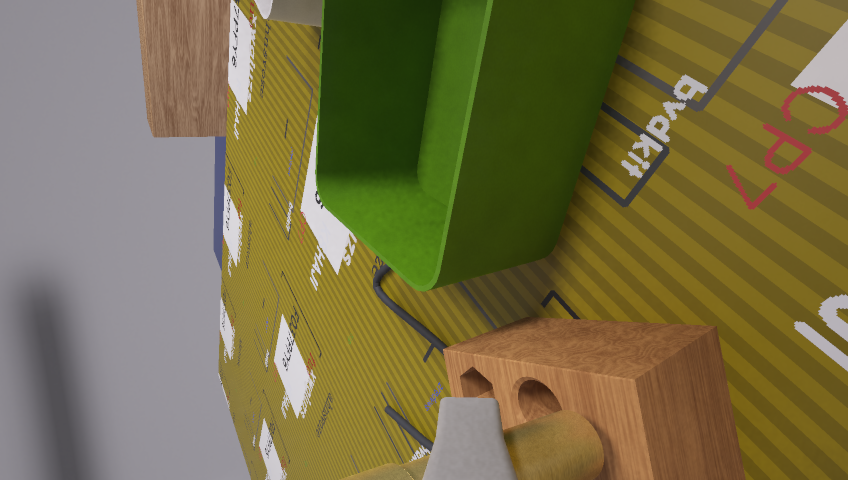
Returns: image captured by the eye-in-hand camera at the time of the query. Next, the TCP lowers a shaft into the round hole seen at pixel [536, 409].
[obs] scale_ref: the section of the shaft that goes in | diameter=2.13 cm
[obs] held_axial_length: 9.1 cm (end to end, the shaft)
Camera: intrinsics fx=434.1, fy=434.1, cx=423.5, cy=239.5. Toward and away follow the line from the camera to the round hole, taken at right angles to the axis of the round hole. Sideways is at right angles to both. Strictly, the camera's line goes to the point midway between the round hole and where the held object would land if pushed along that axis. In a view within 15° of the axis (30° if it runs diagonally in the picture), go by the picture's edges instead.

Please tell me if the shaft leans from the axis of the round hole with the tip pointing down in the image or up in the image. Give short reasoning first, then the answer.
Tip at (573, 444)
20 mm back along its center line: (532, 462)
If it were straight, that would be at (532, 473)
The difference has a component of 10.1 px up in the image
At about 3.91 px/mm, that's 10.1 / 3.91 = 2.6 mm
Its rear end leans asin(2.6 / 20) = 7° that way, so its tip points down in the image
Answer: Down
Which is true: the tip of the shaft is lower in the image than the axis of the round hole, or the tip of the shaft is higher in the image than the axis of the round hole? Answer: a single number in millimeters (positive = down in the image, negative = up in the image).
15.2
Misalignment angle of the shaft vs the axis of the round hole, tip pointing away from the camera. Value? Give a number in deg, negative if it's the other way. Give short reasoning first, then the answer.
If it were straight, the shaft would be seen about 47° from end-on
It's seen about 41° from end-on
Its rear end leans 47 - 41 = 6° closer to the camera, so its tip points farther from the camera
Answer: 6
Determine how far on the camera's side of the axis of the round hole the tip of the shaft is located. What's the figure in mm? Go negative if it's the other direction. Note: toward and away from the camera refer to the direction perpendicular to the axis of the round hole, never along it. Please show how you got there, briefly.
Tip at (573, 444), round hole at (536, 409)
Gap along the axis ≈ 9.8 mm
Pushed straight in, it lands at (591, 432)
Its miss has a component of 32.7 px closer to the camera
Scale that way ≈ 1.92 px/mm
Offset = 32.7 / 1.92 = 17.0 mm
Answer: 17.0
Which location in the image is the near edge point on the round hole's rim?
(552, 398)
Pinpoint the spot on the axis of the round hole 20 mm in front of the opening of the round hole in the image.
(499, 431)
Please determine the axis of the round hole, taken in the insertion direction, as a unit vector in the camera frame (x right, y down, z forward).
[0.80, -0.15, 0.58]
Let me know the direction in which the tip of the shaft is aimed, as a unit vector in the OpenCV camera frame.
[0.81, 0.02, 0.59]
